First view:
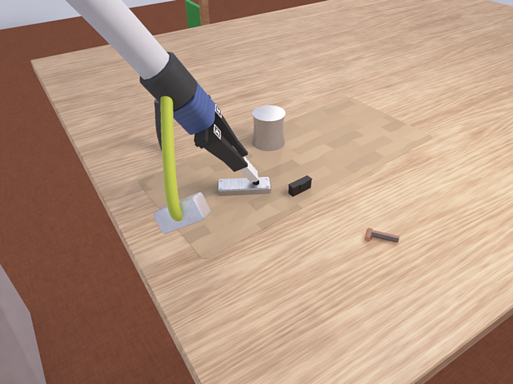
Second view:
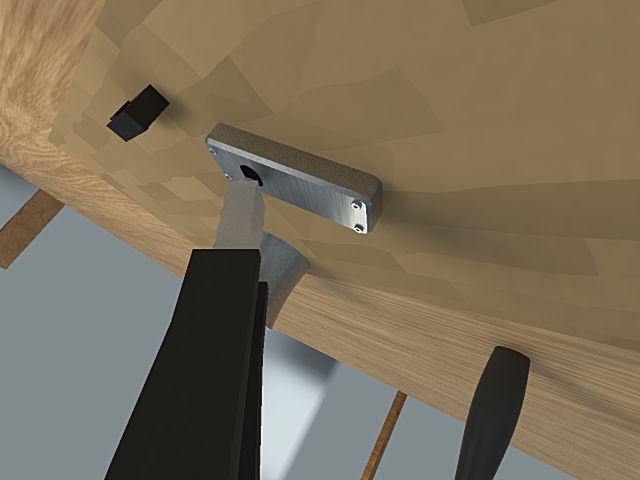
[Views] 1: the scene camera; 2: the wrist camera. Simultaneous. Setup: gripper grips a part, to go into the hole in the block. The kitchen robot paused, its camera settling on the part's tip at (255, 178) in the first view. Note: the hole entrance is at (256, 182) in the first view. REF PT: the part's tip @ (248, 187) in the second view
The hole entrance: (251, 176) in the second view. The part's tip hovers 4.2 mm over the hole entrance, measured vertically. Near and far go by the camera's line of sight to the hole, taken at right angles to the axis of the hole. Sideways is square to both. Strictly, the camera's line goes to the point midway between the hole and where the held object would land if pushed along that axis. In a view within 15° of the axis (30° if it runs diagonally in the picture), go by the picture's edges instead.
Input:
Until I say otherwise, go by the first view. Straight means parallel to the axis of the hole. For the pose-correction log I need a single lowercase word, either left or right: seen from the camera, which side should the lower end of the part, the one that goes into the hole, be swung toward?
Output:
left
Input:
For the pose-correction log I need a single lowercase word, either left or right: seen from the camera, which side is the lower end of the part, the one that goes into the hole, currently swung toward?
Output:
right
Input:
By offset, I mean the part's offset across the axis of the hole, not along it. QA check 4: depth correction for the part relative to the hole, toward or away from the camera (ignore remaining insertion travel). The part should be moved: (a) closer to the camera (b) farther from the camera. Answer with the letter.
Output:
a
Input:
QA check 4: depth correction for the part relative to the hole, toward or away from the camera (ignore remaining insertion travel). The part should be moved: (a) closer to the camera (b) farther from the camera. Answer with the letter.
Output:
a
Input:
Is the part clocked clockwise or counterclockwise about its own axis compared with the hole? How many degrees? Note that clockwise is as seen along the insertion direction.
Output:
1.5 degrees clockwise
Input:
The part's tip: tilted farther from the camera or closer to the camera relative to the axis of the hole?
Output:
farther
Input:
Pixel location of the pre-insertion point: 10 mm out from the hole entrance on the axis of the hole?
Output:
(255, 177)
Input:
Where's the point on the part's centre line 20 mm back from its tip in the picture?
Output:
(249, 171)
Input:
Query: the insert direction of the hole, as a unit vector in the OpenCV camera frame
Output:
[0.01, 0.78, 0.63]
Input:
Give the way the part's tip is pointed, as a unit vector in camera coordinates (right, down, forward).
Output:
[0.50, 0.53, 0.68]
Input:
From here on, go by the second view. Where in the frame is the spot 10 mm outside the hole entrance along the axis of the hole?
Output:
(239, 193)
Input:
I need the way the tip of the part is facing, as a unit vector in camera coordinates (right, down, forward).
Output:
[0.00, -0.81, 0.59]
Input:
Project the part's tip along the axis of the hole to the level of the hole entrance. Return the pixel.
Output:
(253, 180)
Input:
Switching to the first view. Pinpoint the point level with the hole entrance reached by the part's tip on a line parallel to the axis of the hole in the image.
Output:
(255, 181)
